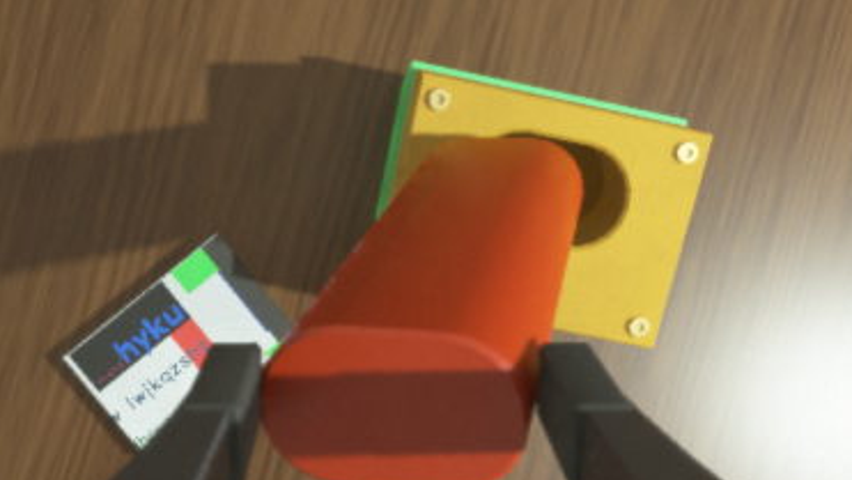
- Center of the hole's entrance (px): (547,190)
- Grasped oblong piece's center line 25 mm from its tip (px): (486,214)
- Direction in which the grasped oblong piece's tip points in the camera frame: [0.21, -0.37, 0.90]
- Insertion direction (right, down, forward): [0.00, -0.28, 0.96]
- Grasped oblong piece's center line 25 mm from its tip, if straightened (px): (511,202)
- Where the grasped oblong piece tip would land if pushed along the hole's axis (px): (494,181)
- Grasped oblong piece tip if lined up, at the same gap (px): (554,197)
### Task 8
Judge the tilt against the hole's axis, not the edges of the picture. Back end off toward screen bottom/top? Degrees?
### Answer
Toward screen bottom, 6°
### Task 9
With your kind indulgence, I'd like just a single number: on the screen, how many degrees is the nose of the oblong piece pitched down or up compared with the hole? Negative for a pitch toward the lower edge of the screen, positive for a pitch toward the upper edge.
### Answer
+6°
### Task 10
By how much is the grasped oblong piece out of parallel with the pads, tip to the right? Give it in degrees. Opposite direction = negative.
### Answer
12
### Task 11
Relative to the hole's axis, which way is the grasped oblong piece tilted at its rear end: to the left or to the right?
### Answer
Left
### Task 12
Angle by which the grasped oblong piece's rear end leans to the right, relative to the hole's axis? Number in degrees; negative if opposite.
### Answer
-12
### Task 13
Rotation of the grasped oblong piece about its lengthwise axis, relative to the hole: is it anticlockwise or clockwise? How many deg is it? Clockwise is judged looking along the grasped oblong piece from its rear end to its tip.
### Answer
12° anticlockwise
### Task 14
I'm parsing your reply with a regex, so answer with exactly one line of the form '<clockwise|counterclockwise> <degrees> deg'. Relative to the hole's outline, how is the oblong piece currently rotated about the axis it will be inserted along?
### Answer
counterclockwise 12 deg
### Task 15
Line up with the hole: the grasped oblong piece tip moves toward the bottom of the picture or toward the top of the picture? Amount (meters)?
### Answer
0.0022 m down
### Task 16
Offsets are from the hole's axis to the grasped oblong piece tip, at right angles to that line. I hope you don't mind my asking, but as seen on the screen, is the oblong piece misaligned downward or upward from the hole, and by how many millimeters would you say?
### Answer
Upward, 2.2 mm
